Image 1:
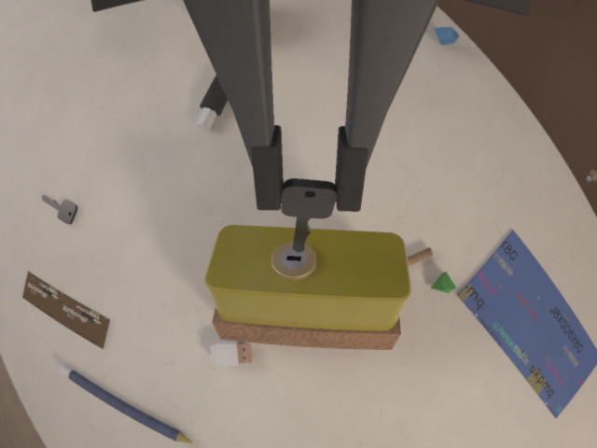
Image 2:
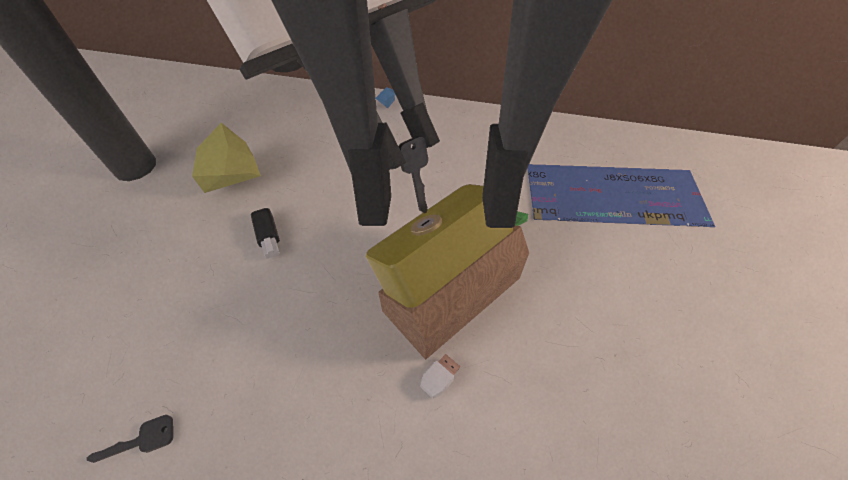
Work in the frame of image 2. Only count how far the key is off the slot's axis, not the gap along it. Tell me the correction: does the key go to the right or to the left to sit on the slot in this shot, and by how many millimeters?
To the left, 2.3 millimeters
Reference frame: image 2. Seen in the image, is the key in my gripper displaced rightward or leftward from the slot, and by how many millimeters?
Rightward, 2.3 mm
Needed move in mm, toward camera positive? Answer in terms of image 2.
1.3 mm
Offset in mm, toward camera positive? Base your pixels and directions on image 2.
-1.3 mm
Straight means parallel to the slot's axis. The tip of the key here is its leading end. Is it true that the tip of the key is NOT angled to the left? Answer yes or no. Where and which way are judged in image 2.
no
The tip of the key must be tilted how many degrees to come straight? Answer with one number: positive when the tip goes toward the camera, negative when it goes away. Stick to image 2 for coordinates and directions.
+7°
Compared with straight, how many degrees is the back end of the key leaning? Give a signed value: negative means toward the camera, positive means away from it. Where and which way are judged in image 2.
-7°
